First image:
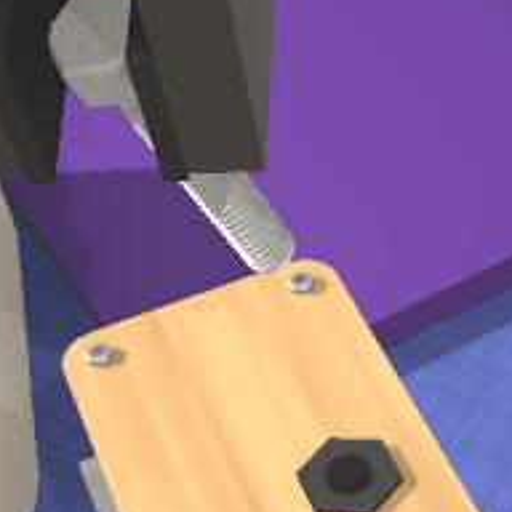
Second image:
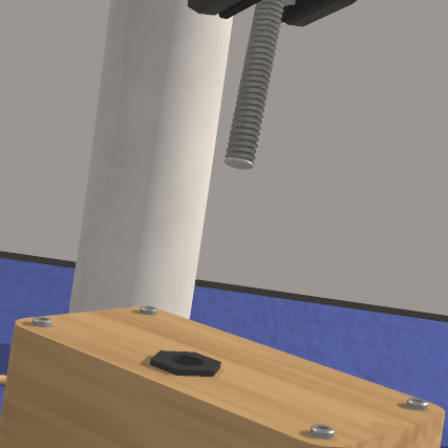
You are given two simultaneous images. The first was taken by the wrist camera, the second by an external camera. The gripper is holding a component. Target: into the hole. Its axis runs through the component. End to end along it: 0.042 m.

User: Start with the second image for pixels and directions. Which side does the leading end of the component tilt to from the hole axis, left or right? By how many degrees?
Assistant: 3° left

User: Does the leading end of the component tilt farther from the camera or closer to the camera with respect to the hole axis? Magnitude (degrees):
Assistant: 21° closer
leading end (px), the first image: (271, 251)
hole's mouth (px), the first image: (349, 474)
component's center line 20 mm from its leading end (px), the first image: (198, 158)
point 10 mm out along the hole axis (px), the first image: (339, 424)
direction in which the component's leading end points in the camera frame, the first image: [0.25, 0.35, 0.90]
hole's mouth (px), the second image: (186, 360)
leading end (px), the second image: (238, 165)
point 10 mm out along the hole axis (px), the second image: (194, 308)
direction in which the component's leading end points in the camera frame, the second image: [-0.16, 0.92, -0.36]
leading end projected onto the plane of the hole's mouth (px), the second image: (208, 362)
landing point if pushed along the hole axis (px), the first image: (318, 467)

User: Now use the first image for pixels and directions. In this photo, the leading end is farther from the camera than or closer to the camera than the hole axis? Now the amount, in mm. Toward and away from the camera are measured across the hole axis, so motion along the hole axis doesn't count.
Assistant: 2.1 mm farther

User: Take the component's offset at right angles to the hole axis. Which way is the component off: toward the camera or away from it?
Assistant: Away from the camera, 2.1 mm.
